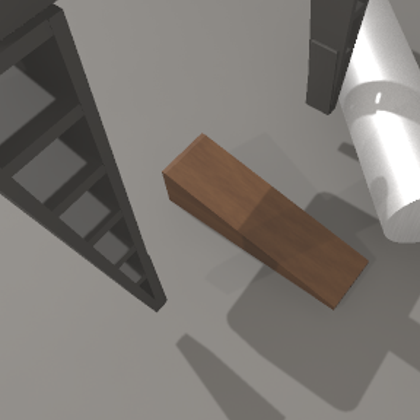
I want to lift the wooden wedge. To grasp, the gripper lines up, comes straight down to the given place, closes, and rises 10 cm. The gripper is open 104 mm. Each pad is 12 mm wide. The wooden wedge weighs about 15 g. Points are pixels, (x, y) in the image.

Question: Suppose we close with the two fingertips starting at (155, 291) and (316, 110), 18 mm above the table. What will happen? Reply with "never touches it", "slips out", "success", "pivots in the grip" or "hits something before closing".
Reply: never touches it
